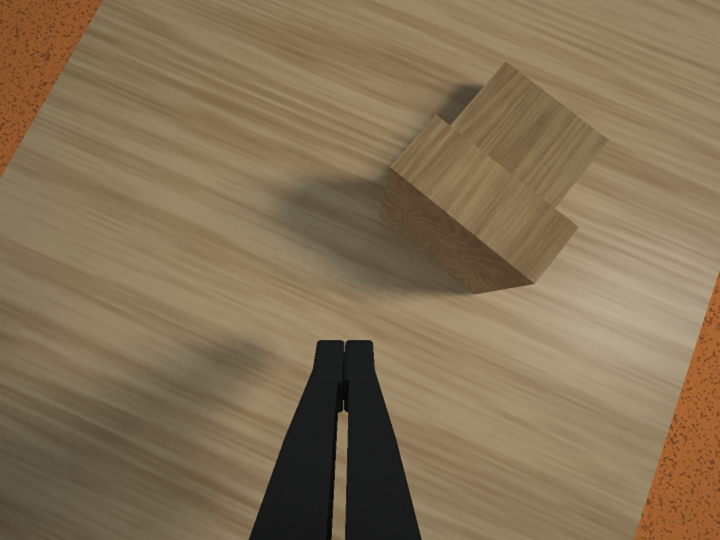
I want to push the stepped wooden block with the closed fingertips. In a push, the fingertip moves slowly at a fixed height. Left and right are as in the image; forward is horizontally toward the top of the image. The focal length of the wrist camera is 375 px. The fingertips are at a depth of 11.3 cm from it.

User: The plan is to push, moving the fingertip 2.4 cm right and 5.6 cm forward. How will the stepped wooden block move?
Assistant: It slides, and turns clockwise by about 15° (seen from above).
